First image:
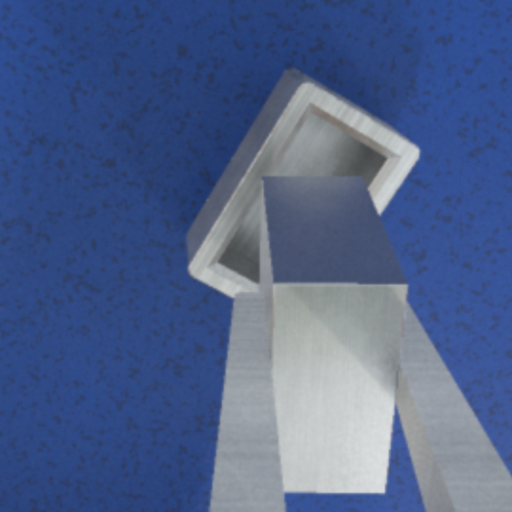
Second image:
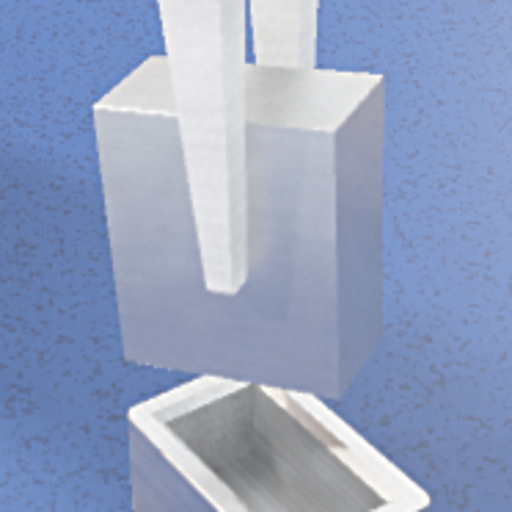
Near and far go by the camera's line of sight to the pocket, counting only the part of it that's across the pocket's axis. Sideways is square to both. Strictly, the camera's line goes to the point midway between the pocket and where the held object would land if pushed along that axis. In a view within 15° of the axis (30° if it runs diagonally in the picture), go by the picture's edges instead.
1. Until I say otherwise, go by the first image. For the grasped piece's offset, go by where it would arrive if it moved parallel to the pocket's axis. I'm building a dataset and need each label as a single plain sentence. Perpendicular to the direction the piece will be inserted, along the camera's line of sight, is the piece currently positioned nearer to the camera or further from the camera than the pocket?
It is positioned further from the camera.

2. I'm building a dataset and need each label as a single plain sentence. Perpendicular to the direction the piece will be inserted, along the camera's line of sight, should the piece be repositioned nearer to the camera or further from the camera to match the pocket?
It should be repositioned nearer to the camera.

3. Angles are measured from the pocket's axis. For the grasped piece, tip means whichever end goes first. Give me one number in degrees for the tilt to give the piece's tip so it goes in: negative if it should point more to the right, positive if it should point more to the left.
+6°

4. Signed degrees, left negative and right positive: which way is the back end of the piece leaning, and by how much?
-6°

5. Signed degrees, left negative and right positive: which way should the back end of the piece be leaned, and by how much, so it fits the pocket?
+6°

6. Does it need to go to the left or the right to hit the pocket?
right

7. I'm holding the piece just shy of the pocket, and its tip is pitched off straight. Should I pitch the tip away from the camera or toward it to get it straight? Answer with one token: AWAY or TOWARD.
AWAY

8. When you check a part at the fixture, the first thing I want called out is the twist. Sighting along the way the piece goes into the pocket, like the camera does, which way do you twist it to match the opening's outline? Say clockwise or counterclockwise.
clockwise

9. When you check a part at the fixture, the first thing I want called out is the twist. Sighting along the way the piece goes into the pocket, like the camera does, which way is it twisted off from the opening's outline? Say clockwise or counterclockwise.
counterclockwise
